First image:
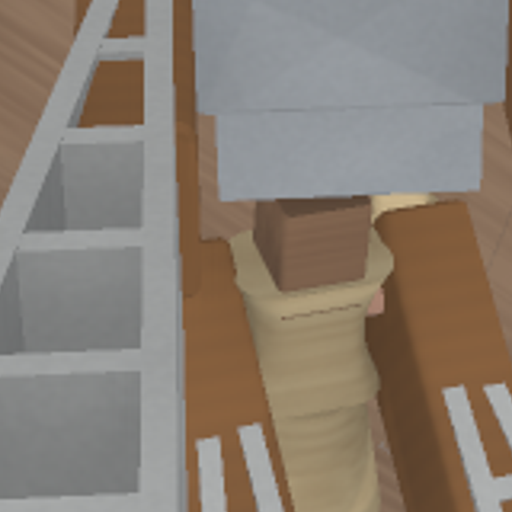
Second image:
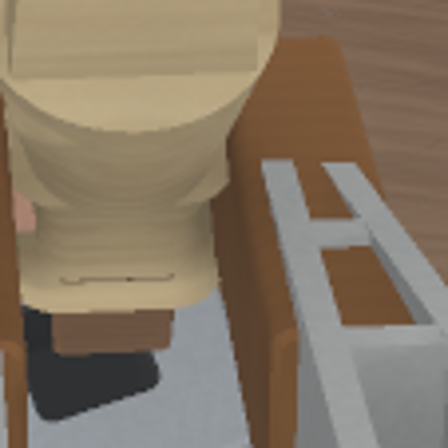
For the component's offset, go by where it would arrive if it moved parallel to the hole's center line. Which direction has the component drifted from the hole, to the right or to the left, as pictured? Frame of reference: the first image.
It has drifted to the left.
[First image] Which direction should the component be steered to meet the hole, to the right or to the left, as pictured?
It should be steered to the right.
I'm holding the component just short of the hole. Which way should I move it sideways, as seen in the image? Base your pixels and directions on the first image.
Right.
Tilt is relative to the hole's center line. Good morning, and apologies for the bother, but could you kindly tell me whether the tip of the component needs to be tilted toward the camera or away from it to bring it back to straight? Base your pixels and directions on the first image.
Away
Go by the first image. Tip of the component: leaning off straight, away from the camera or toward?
Toward
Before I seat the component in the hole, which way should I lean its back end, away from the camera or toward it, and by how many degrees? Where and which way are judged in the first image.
Toward the camera, by 3 degrees.
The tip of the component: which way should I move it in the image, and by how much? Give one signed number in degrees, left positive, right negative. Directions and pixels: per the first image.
5°
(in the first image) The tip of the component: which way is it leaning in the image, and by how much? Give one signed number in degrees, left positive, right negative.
-5°
